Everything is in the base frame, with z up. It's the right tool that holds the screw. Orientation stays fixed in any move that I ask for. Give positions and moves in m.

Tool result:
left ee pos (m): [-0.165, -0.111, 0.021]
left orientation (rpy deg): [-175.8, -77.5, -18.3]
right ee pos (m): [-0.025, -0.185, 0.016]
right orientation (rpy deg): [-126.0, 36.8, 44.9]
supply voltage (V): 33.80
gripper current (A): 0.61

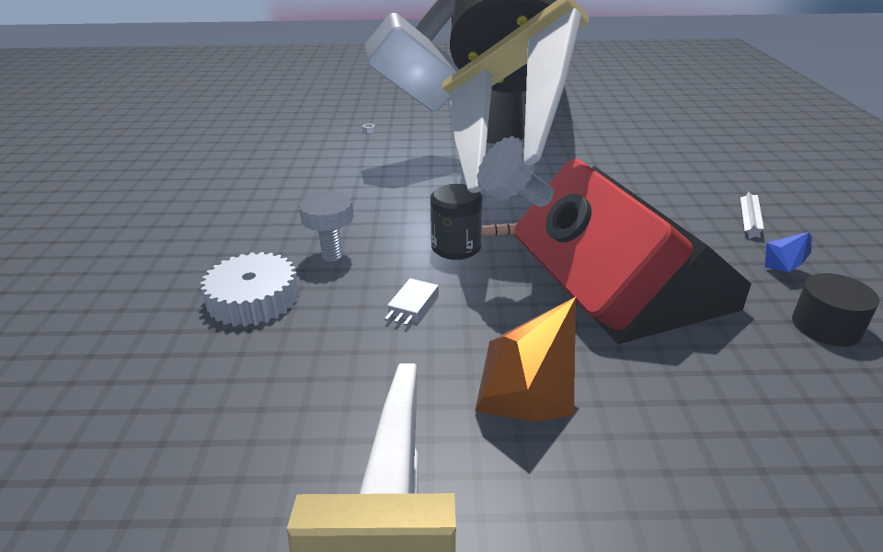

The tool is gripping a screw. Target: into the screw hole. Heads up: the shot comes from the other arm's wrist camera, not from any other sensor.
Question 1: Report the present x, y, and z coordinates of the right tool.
[-0.025, -0.185, 0.016]
